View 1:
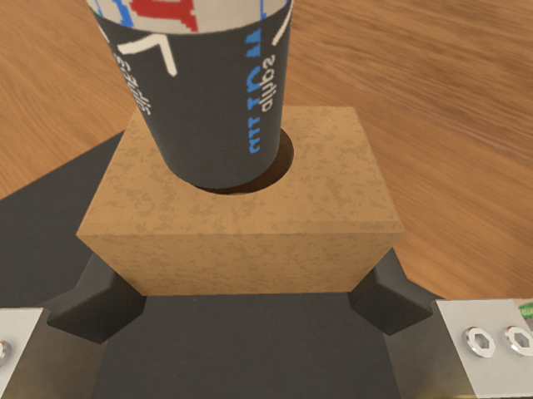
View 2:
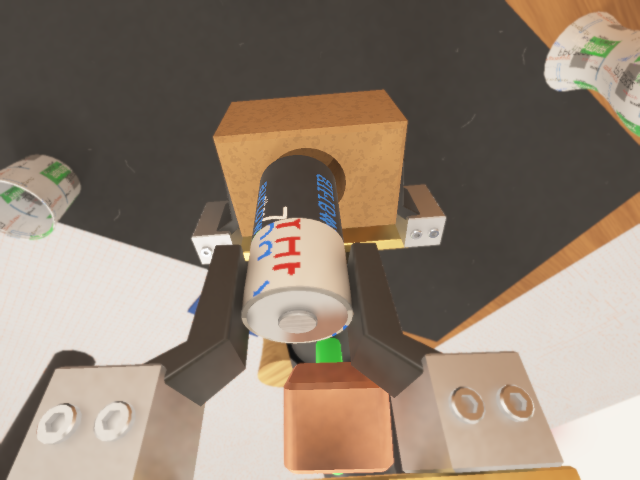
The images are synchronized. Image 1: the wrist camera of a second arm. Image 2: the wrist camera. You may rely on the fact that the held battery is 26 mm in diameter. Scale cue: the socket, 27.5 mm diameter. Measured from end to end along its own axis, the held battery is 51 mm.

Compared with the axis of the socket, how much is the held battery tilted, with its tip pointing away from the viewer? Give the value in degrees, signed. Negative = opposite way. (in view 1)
6
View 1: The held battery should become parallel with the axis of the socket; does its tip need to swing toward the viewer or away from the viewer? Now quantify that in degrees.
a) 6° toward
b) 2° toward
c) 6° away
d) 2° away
a
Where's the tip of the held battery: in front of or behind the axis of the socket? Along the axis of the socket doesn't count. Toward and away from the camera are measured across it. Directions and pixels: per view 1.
Behind
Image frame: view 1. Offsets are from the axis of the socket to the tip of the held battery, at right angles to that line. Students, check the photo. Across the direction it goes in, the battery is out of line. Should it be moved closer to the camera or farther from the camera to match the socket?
Closer
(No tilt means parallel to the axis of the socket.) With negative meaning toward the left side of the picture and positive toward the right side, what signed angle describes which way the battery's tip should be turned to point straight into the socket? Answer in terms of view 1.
-2°
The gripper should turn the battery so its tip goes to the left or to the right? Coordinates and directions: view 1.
So the tip goes to the left.
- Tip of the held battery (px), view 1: (221, 141)
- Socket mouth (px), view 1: (234, 148)
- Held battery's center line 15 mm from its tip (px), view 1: (211, 81)
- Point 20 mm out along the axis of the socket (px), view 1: (227, 58)
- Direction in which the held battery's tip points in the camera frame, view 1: [-0.03, 0.51, 0.86]
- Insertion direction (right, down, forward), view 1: [-0.04, 0.61, 0.79]
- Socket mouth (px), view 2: (306, 185)
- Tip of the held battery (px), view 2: (298, 187)
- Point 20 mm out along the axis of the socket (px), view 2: (307, 219)
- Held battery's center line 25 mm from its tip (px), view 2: (298, 241)
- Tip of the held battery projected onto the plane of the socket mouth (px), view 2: (298, 185)
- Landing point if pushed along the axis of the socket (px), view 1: (222, 147)
